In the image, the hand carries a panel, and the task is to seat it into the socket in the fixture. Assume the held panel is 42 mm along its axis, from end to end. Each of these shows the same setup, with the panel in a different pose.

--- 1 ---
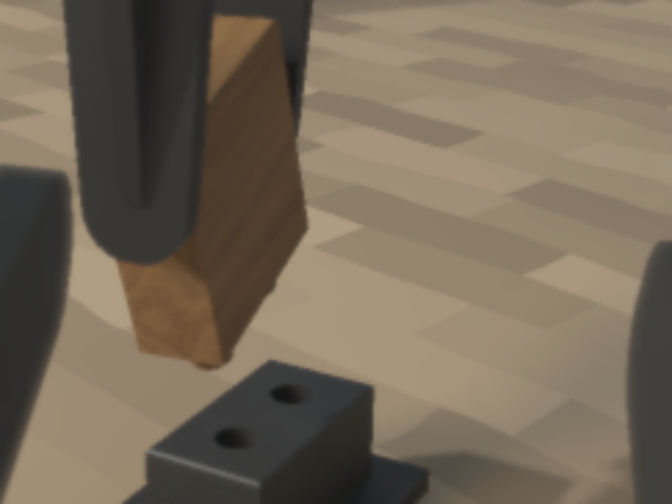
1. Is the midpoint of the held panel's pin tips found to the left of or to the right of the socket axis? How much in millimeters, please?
left, 4.5 mm
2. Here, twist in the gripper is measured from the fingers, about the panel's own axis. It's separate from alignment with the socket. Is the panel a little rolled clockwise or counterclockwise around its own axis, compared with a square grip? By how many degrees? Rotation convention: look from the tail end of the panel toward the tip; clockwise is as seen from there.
clockwise, 5.4°
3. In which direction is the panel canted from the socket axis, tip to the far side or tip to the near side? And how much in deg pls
far side, 14.8°
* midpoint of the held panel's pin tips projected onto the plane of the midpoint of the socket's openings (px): (235, 409)
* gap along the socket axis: 14.5 mm

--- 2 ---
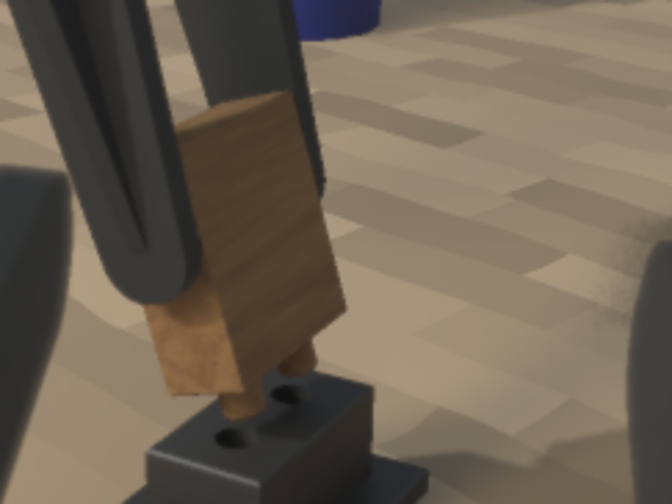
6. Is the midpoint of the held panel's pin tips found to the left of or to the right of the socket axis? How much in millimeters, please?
right, 1.3 mm
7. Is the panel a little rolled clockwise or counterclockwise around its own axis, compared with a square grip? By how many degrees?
0.0°
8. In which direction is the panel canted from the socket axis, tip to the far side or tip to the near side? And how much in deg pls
near side, 8.6°
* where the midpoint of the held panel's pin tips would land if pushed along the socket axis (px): (273, 410)
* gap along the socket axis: 3.2 mm

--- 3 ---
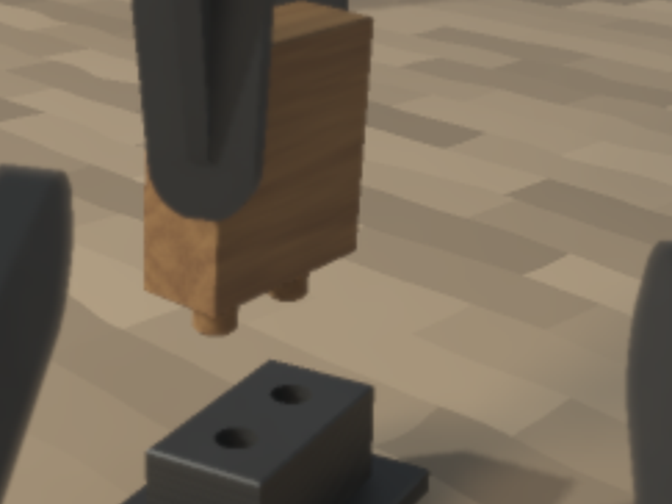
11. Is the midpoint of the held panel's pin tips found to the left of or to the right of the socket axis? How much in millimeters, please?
left, 2.0 mm
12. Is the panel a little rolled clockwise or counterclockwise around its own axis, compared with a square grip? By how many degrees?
clockwise, 21.5°
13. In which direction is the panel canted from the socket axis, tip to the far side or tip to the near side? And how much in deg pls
far side, 1.4°
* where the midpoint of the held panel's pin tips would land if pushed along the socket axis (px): (251, 415)
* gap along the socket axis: 17.4 mm
